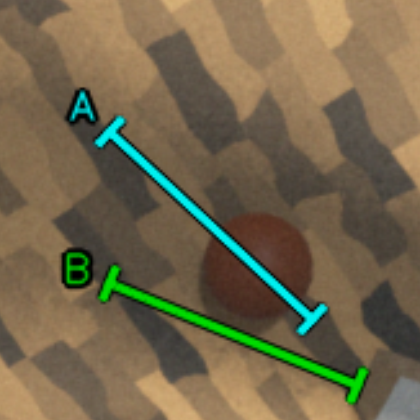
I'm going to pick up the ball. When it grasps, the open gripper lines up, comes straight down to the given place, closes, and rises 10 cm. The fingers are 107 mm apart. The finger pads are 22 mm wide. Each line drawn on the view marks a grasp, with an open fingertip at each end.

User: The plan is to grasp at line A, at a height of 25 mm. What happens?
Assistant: It's held firmly, and lifts cleanly.
